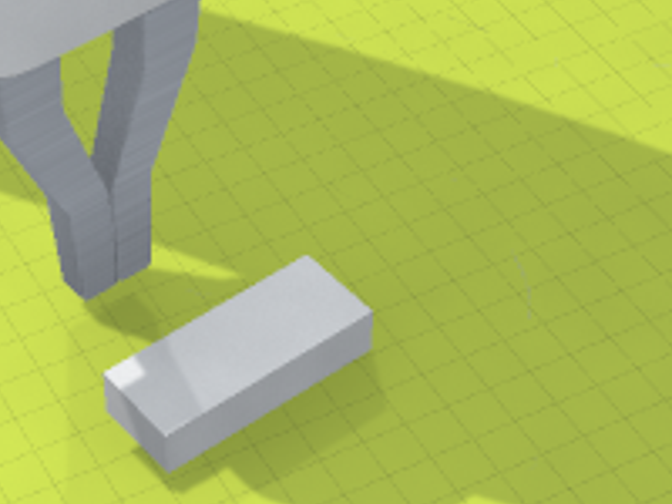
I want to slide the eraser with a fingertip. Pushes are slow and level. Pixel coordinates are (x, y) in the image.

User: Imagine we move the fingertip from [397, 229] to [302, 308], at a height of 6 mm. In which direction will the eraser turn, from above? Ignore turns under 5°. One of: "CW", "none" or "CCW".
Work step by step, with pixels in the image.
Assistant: In the image, it goes mostly left.
The center of mass is at [239, 360].
The push's line passes through the center of mass.
Pushing left, through the center of mass, slides it with almost no turn.
Answer: none
